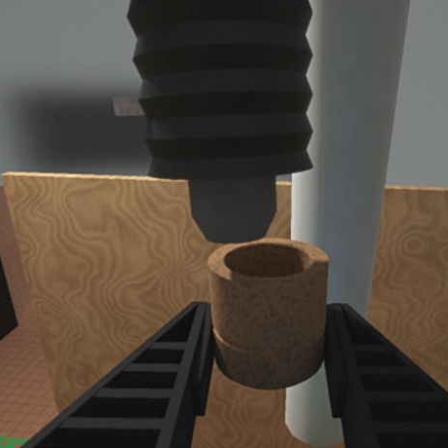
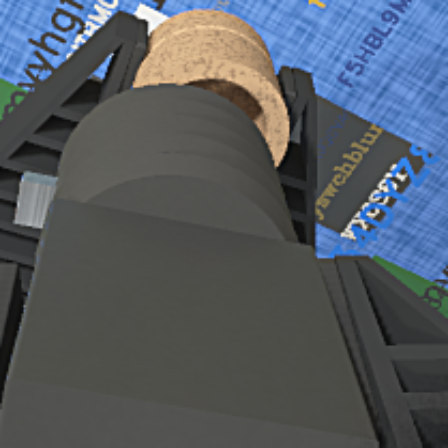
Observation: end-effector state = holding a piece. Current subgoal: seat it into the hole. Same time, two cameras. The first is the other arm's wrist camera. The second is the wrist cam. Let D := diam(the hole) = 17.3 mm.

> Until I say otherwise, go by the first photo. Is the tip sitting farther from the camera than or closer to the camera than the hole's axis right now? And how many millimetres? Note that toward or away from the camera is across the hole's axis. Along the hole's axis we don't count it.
2 mm closer
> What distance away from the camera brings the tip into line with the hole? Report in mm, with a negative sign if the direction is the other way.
2
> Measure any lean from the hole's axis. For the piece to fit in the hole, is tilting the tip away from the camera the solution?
Yes
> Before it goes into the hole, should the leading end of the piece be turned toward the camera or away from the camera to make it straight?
away
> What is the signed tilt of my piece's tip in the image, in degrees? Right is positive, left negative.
2°
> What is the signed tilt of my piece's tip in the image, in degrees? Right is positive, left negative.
2°
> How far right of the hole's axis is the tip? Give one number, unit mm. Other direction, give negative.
-6
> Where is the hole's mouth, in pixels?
(268, 258)
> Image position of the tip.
(235, 235)
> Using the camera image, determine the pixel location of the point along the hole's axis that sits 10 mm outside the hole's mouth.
(267, 209)
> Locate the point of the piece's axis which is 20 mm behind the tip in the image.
(228, 123)
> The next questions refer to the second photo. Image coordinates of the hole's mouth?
(209, 133)
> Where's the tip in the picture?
(166, 153)
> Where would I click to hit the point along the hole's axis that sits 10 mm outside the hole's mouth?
(213, 164)
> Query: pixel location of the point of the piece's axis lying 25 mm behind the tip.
(167, 231)
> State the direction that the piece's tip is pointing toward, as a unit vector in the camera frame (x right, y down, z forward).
[-0.01, -0.39, 0.92]
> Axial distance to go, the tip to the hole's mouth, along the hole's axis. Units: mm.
6 mm
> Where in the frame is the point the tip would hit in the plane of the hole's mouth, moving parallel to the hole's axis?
(166, 136)
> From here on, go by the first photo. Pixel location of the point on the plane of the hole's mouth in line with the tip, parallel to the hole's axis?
(237, 263)
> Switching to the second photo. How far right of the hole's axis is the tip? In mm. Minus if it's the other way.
-7
